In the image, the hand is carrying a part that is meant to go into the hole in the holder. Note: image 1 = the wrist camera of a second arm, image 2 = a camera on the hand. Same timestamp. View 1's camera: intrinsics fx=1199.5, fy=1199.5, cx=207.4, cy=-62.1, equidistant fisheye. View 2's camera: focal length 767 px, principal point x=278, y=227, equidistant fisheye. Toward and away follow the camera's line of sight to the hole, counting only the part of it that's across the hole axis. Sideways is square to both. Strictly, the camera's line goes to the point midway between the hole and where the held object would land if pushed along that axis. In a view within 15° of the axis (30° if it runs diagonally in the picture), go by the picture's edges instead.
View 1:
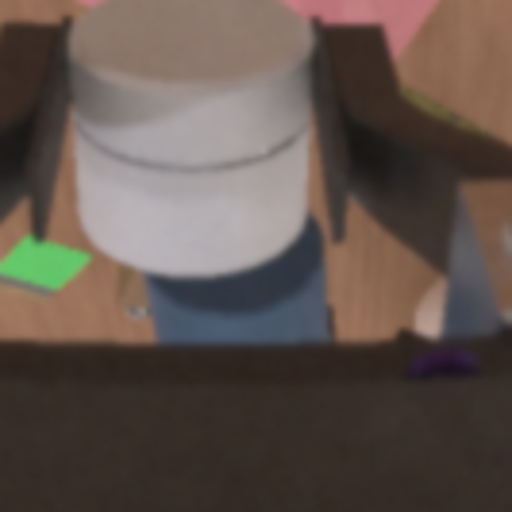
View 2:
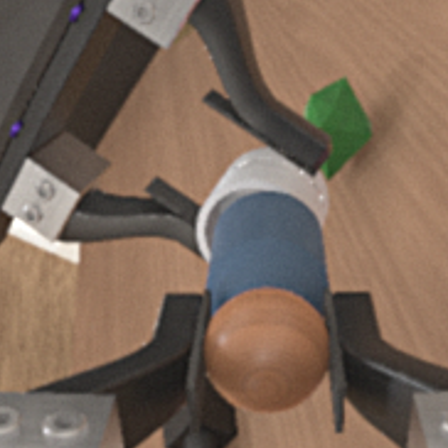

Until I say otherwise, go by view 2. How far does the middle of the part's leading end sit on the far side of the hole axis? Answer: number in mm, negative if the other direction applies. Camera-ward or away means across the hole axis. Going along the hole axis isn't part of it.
-4.5

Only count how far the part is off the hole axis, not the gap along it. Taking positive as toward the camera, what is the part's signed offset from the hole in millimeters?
+4.5 mm

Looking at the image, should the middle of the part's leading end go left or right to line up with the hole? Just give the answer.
Left

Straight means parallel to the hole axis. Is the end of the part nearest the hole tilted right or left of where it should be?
left

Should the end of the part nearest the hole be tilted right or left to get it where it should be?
right
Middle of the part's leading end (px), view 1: x=232, y=245
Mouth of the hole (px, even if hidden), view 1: x=192, y=206
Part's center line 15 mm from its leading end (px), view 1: x=240, y=321
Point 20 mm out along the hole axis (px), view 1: x=193, y=331
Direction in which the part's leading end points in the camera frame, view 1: [-0.08, -0.85, -0.53]
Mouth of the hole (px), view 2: x=255, y=237
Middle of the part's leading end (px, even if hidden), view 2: x=268, y=240
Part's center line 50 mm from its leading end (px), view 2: x=266, y=384
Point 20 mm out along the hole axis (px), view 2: x=234, y=278
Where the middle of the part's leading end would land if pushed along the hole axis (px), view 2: x=274, y=226
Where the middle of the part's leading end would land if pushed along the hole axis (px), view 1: x=233, y=197
